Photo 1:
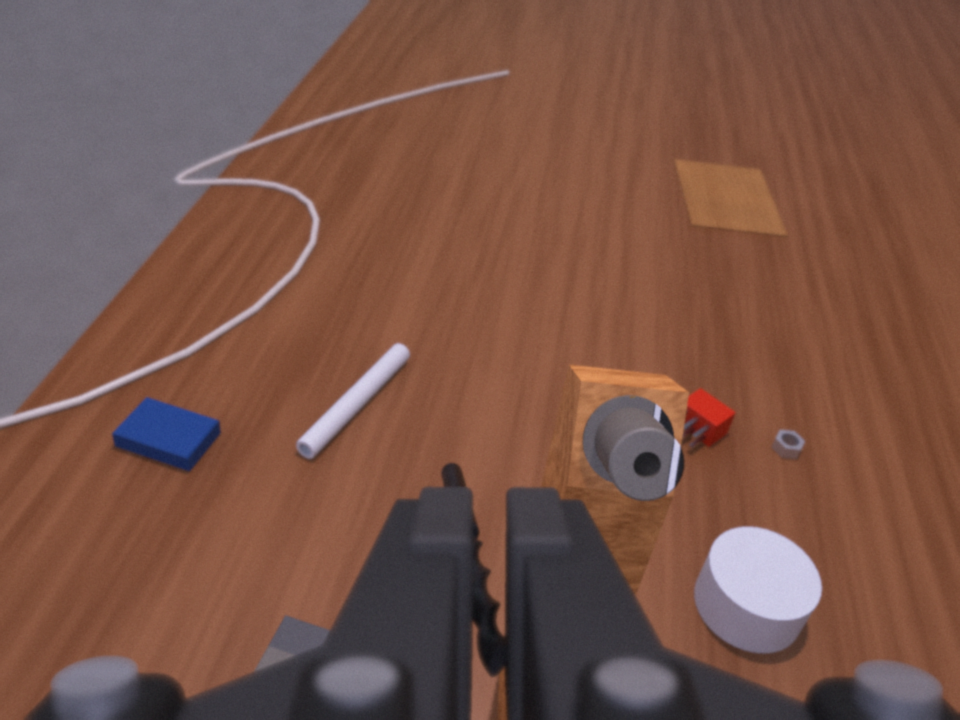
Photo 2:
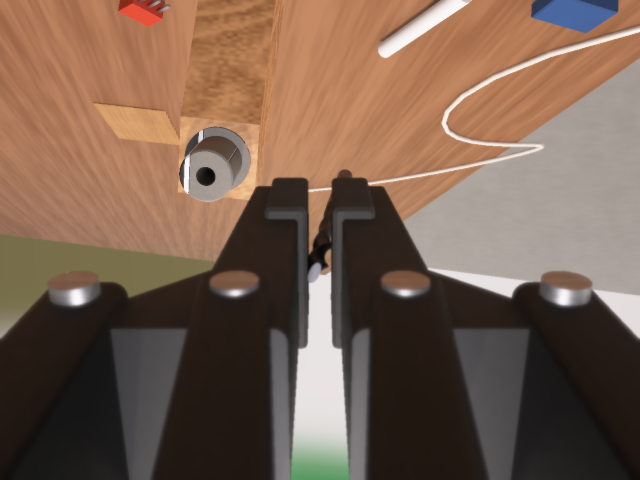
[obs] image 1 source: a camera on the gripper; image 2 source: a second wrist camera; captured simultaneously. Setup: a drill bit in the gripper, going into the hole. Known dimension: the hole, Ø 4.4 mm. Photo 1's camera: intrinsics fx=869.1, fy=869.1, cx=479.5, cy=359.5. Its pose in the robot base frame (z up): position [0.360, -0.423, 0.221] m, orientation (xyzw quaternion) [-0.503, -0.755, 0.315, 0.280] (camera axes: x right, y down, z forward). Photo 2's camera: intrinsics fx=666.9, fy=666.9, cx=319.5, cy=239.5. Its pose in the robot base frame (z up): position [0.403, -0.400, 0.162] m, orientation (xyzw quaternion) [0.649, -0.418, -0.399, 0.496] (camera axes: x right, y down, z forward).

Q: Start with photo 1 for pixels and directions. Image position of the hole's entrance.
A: [647, 465]
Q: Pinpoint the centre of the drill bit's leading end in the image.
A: [451, 472]
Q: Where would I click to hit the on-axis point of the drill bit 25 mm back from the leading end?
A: [466, 531]
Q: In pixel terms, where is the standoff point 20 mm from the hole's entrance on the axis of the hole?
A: [678, 505]
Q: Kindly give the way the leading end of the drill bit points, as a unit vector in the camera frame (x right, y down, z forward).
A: [-0.11, -0.18, 0.98]
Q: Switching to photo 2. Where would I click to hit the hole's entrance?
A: [205, 176]
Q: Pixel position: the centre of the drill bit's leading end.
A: [345, 176]
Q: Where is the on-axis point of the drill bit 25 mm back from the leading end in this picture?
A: [335, 208]
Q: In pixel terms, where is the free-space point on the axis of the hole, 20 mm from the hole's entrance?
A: [186, 202]
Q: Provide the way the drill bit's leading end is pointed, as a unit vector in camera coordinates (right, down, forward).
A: [0.11, -0.33, 0.94]
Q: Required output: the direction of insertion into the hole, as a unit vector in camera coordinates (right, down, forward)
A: [0.02, -0.35, 0.94]
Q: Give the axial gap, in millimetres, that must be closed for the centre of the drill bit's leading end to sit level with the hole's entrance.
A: 2 mm
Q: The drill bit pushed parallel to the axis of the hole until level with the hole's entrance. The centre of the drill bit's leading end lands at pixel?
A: [345, 174]
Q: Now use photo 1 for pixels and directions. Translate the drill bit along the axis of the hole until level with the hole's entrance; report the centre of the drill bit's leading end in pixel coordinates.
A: [451, 469]
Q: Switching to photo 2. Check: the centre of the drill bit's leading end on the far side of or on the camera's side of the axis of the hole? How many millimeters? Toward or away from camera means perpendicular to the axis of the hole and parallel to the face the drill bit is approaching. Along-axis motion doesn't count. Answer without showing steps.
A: 11 mm to the camera's side
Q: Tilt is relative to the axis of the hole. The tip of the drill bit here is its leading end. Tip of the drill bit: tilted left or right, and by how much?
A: Right by 5°
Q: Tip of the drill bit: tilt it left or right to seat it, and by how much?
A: Left by 5°
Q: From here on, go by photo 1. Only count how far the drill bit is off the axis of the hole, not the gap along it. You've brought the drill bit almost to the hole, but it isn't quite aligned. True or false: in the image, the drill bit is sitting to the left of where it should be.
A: True
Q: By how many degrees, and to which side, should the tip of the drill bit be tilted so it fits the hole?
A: 4° to the right
